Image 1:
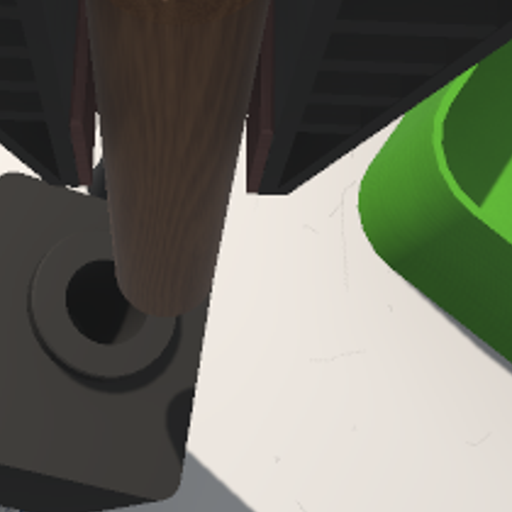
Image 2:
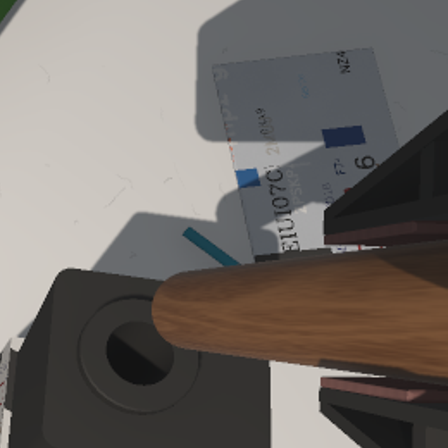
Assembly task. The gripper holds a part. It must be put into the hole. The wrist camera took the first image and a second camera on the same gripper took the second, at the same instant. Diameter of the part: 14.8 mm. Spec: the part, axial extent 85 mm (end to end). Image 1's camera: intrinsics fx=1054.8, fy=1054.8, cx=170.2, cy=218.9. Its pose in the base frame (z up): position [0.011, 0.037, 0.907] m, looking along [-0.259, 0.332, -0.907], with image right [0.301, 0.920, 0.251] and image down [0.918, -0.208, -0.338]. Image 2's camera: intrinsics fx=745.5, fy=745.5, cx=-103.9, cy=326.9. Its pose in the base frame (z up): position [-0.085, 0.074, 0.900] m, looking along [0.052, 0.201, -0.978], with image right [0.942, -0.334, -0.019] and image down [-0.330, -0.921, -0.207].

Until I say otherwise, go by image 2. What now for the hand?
Swing the part's rear end 22° up in the image, pivoting on its tip. Move the part 1.3 mm left. Then guide it straight in.
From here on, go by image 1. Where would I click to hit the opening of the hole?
(107, 301)
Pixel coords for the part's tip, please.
(165, 269)
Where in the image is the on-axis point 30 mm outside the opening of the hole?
(174, 254)
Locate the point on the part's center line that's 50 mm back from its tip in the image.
(171, 133)
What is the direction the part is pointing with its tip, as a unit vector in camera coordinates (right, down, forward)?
[-0.02, 0.33, 0.94]
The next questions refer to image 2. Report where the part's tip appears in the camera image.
(190, 309)
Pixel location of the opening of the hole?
(140, 352)
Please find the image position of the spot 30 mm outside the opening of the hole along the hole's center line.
(190, 302)
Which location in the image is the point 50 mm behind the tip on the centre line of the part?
(354, 311)
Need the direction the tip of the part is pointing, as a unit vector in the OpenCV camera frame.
[-0.01, -0.03, 1.00]
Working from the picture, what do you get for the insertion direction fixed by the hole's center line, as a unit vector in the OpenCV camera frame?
[0.00, 0.34, 0.94]
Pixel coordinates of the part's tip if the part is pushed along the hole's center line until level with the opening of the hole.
(146, 353)
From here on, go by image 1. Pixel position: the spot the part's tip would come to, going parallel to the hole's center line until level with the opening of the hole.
(106, 309)
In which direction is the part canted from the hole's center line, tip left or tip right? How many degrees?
Right, 22°
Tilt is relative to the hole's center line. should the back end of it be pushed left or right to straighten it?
right
